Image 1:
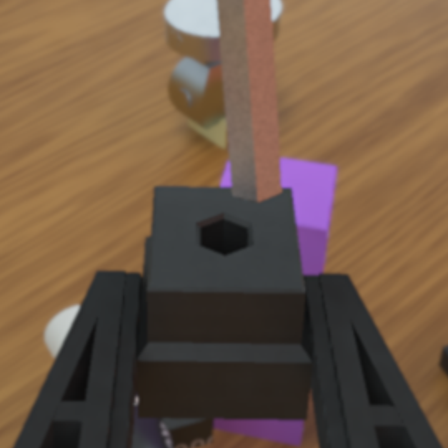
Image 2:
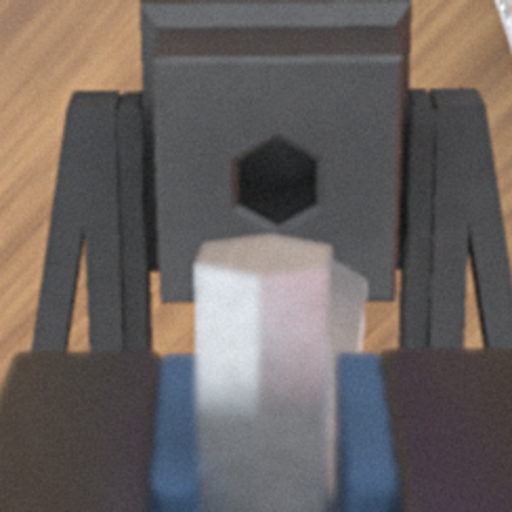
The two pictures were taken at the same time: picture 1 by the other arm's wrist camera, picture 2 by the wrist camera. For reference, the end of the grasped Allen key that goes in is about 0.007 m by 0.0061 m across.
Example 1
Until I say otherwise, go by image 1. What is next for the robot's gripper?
Tilt the grasped Allen key's back end 6° right and 5° toward the camera, pivoting on its leading end. Shift the grasped Allen key 4 mm left and 5 mm away from the camera. Then slide it straight in.

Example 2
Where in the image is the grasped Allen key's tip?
[256, 188]

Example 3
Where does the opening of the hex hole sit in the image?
[224, 233]

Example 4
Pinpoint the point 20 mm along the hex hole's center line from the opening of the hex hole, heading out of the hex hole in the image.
[228, 110]

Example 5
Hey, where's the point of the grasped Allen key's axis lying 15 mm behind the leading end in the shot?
[249, 81]

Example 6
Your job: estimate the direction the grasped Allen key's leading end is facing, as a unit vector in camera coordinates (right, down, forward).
[0.09, 0.90, 0.42]

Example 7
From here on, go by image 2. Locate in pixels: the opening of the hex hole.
[278, 185]

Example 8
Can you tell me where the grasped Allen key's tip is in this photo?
[326, 298]

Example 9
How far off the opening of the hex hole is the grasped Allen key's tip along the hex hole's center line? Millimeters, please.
12 mm

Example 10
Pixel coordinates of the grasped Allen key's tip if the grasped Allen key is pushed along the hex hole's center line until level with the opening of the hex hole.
[321, 243]

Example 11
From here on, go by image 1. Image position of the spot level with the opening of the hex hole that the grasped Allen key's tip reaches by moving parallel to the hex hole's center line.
[252, 260]

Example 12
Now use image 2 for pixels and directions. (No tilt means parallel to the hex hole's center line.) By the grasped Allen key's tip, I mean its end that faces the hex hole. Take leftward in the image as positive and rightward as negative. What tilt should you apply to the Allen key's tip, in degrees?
5°

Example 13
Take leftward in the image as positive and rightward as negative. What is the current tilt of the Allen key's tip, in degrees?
-5°

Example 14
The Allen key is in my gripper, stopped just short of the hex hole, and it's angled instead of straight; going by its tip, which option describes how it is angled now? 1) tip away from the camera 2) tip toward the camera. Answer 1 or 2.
1

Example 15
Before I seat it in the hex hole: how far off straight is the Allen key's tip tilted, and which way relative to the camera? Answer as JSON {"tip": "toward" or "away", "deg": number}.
{"tip": "away", "deg": 6}
